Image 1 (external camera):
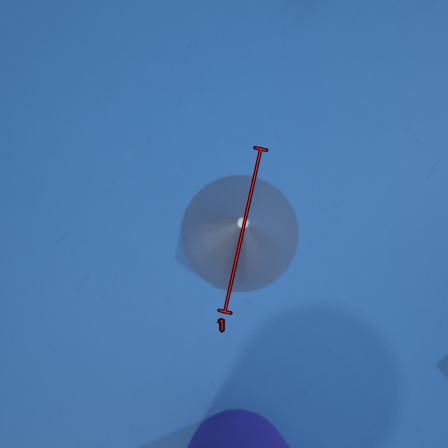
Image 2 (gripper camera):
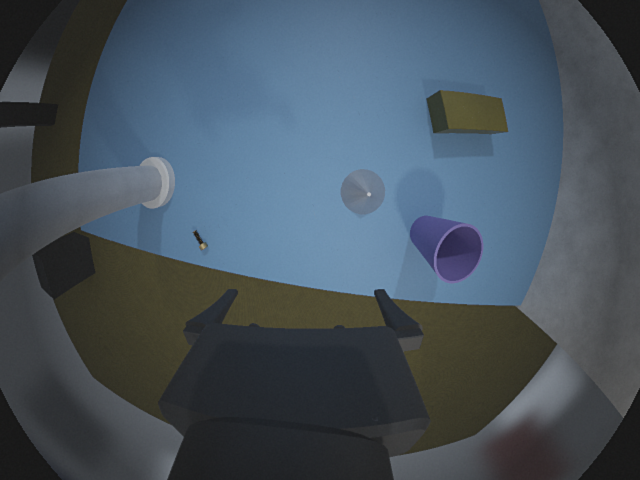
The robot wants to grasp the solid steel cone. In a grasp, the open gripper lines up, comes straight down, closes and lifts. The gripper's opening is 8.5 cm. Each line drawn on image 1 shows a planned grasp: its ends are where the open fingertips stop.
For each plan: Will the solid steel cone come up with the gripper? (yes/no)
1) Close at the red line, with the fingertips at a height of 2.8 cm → no
